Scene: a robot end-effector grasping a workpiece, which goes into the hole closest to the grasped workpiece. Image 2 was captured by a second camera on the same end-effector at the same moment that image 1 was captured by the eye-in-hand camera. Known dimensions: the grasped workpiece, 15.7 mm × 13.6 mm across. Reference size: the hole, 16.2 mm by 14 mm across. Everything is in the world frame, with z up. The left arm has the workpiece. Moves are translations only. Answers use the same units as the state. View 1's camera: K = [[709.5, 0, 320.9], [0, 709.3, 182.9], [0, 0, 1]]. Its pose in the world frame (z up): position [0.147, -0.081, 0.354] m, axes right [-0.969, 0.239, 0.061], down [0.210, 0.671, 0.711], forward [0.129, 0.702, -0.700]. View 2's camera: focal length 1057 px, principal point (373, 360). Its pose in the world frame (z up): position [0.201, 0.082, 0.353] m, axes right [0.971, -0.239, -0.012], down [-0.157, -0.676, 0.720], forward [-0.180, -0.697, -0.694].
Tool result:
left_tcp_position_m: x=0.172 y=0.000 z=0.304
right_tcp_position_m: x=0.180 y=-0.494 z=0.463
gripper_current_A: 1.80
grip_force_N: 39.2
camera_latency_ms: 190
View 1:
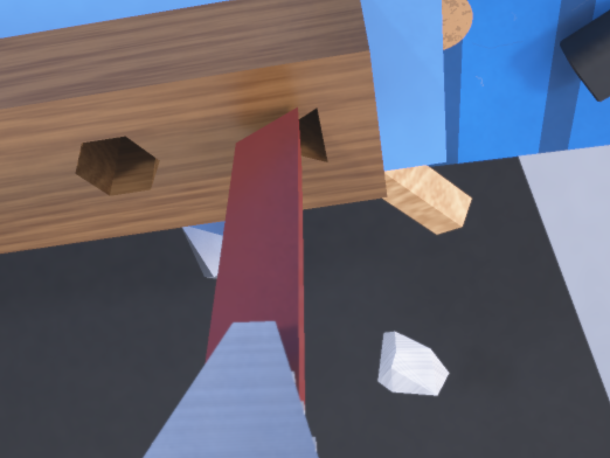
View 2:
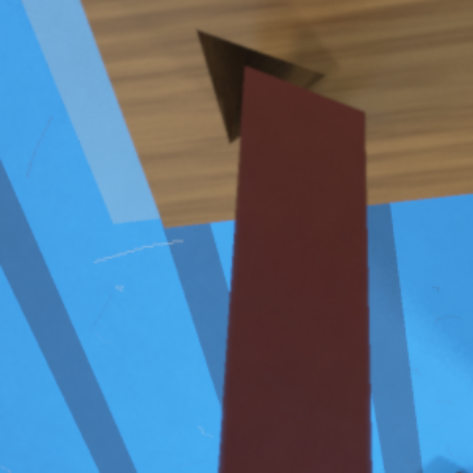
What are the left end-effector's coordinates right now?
x=0.172 y=0.000 z=0.304

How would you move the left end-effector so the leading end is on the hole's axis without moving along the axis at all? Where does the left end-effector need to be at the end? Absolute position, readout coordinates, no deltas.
x=0.168 y=0.003 z=0.304

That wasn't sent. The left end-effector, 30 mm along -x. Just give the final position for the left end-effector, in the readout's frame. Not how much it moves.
x=0.142 y=0.000 z=0.304
